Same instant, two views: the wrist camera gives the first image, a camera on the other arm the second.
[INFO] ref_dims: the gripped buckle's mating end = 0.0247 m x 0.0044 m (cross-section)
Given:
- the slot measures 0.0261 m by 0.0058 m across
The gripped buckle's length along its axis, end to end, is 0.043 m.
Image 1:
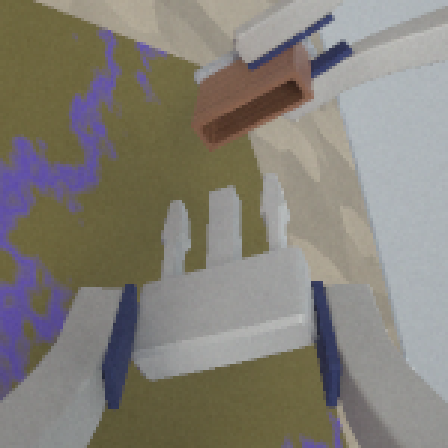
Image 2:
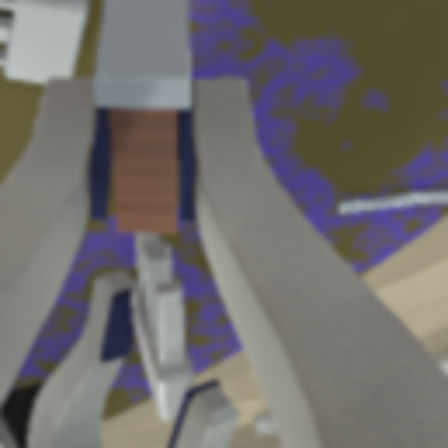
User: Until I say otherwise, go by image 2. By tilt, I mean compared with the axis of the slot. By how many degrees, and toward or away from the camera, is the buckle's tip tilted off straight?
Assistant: 3 degrees, away from the camera.
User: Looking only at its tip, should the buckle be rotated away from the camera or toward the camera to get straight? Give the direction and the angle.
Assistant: Toward the camera, 3°
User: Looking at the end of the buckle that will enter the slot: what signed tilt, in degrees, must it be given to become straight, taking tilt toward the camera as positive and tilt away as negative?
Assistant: 3°
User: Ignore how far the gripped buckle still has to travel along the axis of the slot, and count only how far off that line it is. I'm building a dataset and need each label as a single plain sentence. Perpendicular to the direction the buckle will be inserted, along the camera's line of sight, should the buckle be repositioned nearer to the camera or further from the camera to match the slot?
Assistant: It should be repositioned nearer to the camera.
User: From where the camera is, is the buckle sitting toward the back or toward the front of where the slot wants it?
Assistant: back
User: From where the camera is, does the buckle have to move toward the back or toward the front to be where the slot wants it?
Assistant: front
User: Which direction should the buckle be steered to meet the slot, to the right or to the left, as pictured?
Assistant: It should be steered to the left.
